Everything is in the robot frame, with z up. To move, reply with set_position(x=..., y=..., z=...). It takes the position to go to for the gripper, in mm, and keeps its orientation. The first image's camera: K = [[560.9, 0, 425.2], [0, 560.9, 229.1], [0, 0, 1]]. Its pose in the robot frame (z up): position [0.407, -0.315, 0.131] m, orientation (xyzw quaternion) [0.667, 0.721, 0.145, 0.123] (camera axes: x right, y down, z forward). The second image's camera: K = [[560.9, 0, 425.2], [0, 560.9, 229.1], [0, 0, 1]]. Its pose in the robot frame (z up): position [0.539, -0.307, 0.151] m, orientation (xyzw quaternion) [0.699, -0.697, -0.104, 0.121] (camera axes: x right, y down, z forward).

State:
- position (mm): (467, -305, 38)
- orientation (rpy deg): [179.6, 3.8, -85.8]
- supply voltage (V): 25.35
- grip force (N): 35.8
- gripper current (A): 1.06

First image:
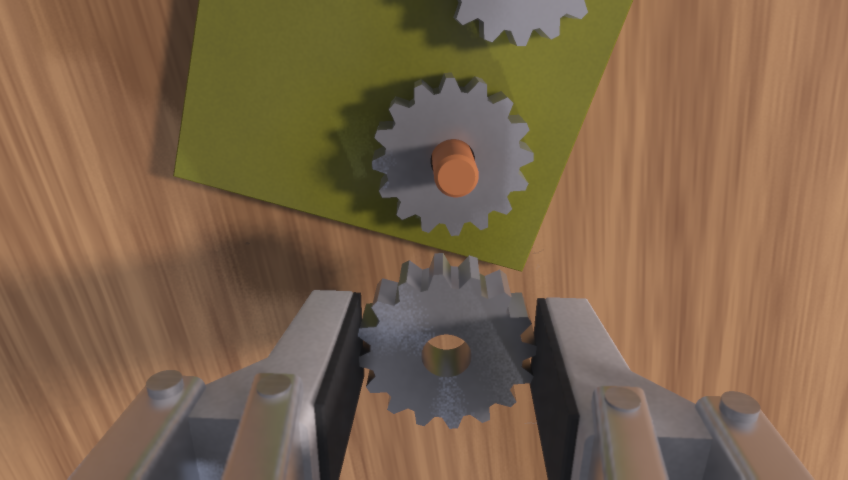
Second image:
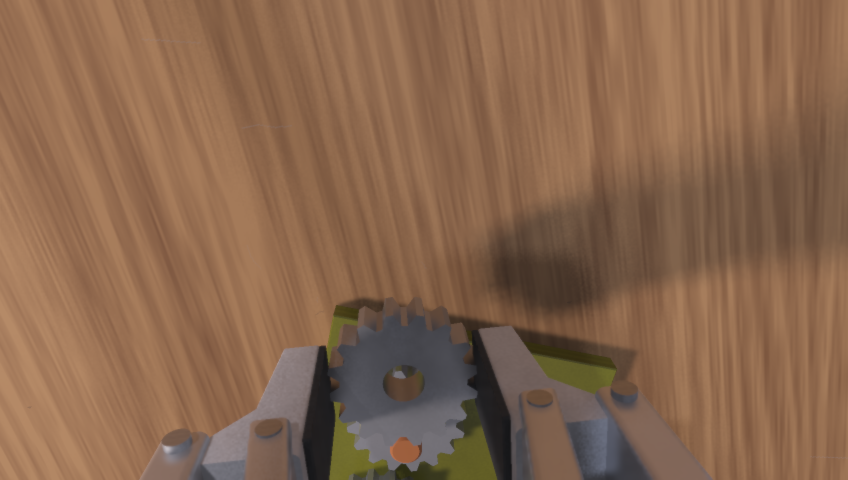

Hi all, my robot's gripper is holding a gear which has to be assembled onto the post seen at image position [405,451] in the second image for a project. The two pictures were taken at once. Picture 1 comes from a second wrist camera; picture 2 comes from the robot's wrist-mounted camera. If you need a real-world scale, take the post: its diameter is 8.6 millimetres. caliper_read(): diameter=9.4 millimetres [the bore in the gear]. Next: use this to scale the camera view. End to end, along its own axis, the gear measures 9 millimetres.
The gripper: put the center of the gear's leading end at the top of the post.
set_position(x=437, y=-306, z=33)

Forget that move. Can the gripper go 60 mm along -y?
set_position(x=467, y=-365, z=38)
